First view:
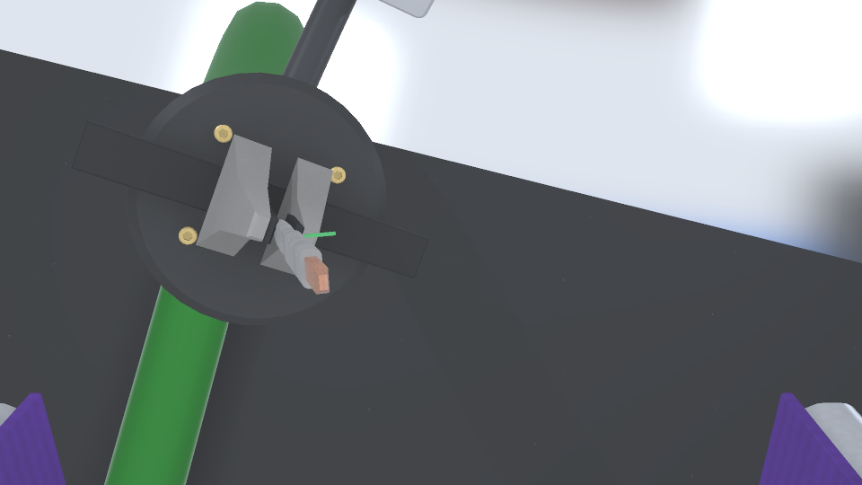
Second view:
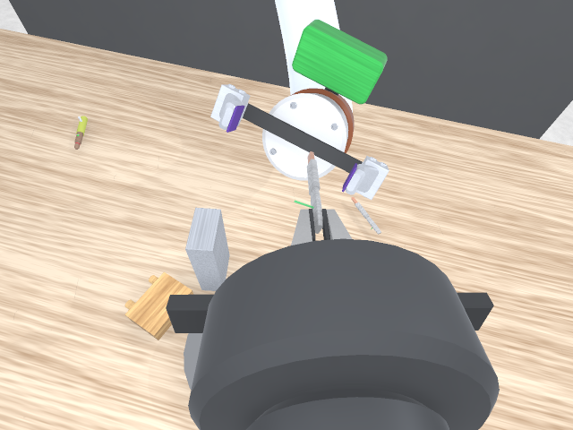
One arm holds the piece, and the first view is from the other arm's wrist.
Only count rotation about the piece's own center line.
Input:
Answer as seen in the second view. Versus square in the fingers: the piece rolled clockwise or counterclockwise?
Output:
Clockwise

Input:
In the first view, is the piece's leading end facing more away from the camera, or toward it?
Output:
Toward

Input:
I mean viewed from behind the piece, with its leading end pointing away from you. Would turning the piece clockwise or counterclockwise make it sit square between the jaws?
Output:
Counterclockwise
